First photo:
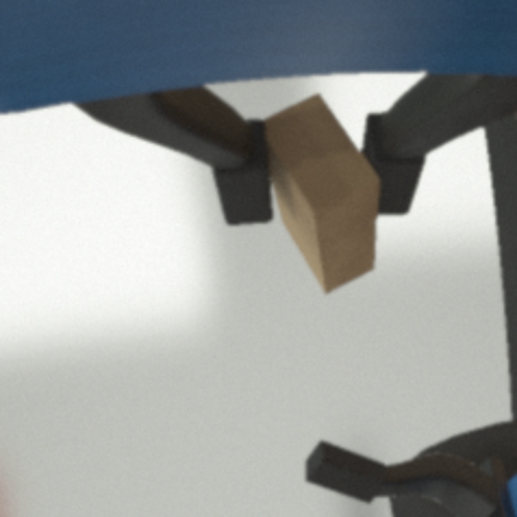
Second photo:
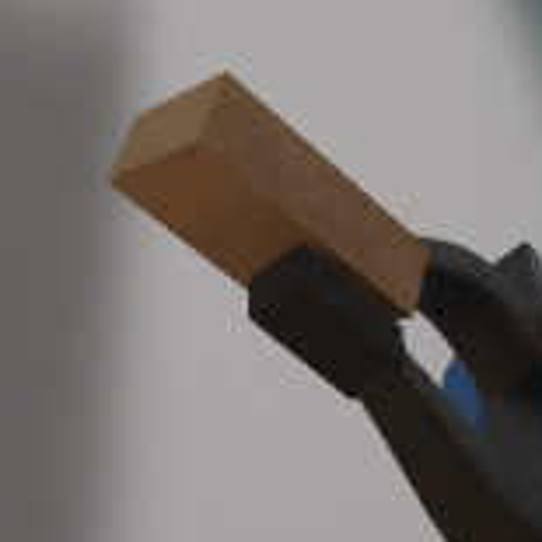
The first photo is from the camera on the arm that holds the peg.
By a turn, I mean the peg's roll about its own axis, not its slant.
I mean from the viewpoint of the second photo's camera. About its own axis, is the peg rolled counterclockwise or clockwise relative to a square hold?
clockwise
